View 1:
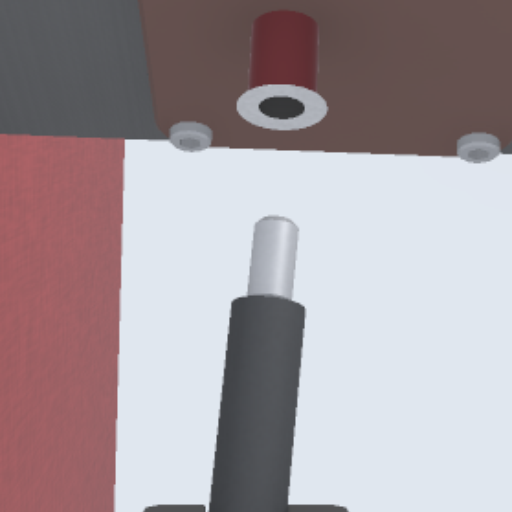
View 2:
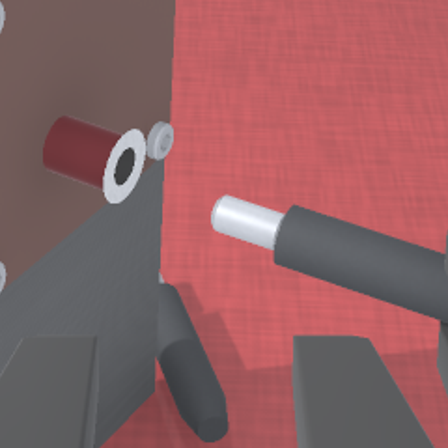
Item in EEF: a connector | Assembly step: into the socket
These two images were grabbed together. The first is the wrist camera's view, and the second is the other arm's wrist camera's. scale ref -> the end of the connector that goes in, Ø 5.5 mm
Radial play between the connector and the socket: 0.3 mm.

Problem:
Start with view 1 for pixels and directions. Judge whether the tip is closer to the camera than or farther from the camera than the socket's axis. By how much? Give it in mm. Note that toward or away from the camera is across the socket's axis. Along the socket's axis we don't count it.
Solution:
closer, 2.9 mm
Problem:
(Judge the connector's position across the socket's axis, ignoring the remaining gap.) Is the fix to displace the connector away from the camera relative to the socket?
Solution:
Yes
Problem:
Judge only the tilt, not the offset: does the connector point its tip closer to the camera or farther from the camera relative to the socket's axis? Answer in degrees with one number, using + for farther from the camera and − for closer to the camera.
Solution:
-6
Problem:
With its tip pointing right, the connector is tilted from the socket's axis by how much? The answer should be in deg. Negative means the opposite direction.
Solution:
3
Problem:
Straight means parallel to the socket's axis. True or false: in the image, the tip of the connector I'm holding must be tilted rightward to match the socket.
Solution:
False
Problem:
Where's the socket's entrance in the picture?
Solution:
(281, 107)
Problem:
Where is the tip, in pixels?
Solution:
(277, 221)
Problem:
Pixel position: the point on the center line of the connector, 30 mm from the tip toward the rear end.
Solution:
(252, 462)
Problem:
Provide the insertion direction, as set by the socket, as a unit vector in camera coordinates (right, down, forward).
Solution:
[0.05, -0.91, 0.40]
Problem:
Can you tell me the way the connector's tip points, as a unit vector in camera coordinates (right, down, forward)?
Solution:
[0.10, -0.95, 0.30]
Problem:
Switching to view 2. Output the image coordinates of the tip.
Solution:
(216, 211)
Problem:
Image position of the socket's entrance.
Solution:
(124, 166)
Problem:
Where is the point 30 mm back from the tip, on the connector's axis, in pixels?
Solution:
(410, 276)
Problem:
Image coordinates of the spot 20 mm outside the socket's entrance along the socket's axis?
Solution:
(239, 207)
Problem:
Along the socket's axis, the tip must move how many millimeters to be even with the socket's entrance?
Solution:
17.7 mm
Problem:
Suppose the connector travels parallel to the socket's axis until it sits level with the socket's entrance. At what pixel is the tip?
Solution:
(114, 174)
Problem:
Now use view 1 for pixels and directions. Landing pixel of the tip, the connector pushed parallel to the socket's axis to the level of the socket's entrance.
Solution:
(282, 96)
